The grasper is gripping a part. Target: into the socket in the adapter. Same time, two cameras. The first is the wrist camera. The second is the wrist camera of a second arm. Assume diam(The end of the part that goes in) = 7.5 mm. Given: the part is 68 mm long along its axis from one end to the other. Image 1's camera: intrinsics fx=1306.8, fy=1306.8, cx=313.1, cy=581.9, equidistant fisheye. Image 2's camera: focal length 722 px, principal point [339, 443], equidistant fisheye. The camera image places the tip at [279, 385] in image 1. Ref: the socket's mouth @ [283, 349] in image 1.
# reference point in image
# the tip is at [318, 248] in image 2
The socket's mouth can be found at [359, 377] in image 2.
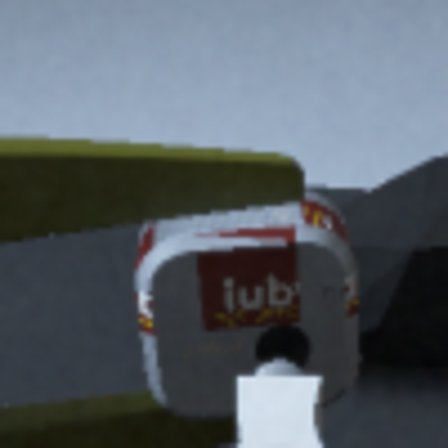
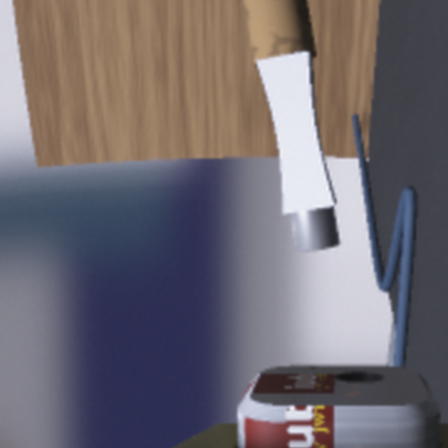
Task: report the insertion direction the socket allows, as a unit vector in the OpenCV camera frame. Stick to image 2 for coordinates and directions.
[0.00, 0.95, 0.31]
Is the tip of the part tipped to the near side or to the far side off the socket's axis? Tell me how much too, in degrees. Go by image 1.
far side, 9°
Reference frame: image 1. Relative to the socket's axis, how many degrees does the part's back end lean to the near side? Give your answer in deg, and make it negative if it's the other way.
9
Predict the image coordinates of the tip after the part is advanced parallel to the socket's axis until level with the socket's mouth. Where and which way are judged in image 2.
[319, 379]
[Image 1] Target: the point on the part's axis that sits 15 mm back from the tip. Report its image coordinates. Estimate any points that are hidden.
[279, 429]
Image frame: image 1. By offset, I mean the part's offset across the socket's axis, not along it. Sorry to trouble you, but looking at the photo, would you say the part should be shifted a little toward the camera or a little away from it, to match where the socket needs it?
away
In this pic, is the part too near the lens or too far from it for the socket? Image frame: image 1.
Too near
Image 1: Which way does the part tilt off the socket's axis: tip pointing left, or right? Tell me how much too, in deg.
right, 3°
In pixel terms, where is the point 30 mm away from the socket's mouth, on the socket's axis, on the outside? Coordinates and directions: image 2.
[360, 205]
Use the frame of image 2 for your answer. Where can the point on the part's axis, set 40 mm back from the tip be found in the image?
[278, 18]
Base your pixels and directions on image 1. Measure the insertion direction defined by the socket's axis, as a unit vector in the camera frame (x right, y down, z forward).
[-0.09, -0.63, 0.77]
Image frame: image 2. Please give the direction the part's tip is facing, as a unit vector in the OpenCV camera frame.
[0.16, 0.92, 0.36]
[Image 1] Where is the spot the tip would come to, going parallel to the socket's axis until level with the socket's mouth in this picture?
[269, 309]
